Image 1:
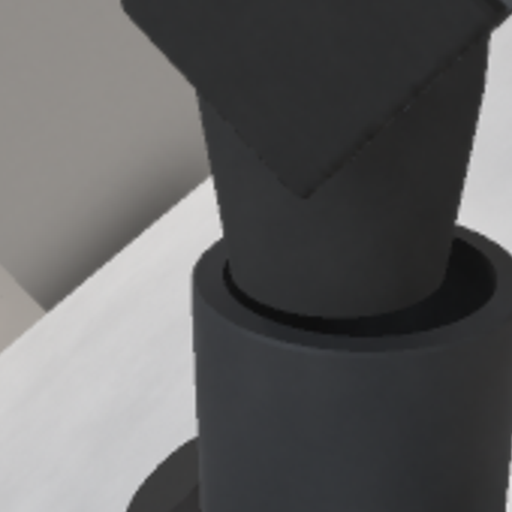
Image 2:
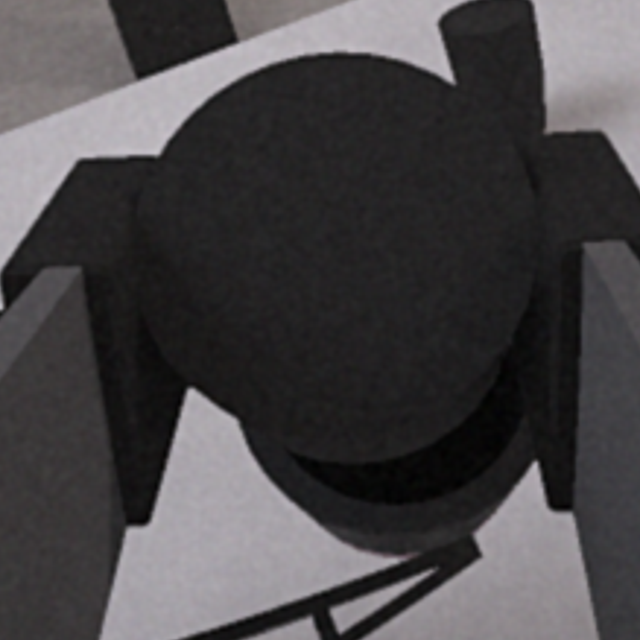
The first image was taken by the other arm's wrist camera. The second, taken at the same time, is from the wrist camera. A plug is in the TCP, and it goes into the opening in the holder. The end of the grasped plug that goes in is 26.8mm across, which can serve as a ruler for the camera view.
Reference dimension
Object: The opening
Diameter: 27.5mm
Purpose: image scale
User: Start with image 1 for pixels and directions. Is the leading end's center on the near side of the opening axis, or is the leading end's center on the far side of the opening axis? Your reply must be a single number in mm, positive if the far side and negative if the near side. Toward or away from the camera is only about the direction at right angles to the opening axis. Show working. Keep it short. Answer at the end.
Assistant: Leading end at [337, 265], opening at [360, 271]
Gap along the axis ≈ 1.5 mm
Pushed straight in, it lands at [337, 279]
Its miss has a component of 8.4 px to the near side
Scale that way ≈ 4.37 px/mm
Offset = 8.4 / 4.37 = 1.9 mm
Final answer: -1.9
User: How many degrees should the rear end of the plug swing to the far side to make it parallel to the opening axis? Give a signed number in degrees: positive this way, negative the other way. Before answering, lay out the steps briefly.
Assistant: If it were straight, the plug would be seen about 65° from end-on
It's seen about 63° from end-on
Its rear end leans 65 - 63 = 2° to the near side, so its leading end points to the far side
Final answer: 2
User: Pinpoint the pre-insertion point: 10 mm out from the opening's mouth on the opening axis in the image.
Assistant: [362, 177]
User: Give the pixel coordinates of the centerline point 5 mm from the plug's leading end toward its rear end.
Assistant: [338, 219]
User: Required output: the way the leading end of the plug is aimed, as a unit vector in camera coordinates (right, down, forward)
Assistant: [-0.01, 0.89, 0.45]
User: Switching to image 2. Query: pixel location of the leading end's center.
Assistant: [369, 356]
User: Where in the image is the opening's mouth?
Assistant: [396, 371]
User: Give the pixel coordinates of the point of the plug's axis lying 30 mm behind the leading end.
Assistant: [343, 270]
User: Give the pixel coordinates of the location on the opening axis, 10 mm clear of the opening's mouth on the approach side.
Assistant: [394, 349]
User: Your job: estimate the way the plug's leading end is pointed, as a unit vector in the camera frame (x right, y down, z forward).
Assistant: [0.14, 0.45, 0.88]
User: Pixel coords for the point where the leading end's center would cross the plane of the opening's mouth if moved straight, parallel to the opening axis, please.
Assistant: [370, 359]
